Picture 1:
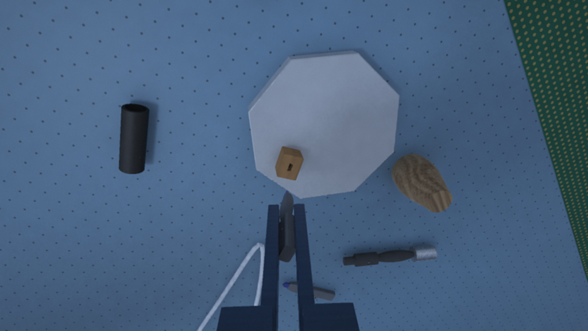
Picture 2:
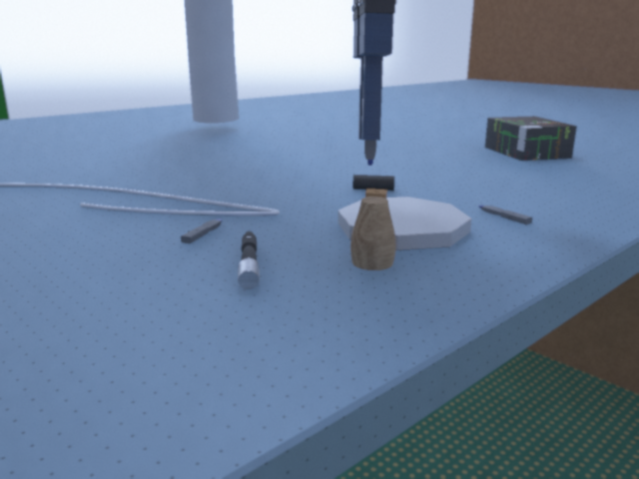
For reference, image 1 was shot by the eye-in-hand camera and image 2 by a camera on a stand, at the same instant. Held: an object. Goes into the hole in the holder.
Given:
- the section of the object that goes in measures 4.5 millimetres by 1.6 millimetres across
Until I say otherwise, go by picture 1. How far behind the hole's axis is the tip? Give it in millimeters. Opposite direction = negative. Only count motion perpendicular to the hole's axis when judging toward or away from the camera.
+3
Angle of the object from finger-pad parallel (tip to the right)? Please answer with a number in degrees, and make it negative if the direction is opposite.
0
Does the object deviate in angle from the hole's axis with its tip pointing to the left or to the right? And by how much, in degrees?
7 deg right
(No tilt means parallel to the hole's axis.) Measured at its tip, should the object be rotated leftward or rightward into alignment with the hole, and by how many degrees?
Leftward, 7°
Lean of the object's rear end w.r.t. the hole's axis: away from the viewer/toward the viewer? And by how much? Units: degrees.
3 deg toward
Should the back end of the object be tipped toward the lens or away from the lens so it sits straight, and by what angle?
Away from the lens, 3°
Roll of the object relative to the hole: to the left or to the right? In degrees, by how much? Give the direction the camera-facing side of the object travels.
Unclear from this view: probably between 8 deg left and 27 deg right. A closer look or another angle would help.
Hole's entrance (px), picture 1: x=290, y=167
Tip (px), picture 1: x=286, y=192
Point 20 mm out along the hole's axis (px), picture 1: x=295, y=185
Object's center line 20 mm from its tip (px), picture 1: x=286, y=214
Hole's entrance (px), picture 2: x=376, y=191
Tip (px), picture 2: x=369, y=165
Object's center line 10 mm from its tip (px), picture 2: x=370, y=152
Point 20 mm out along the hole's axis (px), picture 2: x=377, y=165
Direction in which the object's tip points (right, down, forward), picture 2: [-0.01, 0.98, 0.21]
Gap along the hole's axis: 19 mm
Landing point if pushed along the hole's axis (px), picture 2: x=369, y=190
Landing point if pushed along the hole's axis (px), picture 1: x=282, y=175
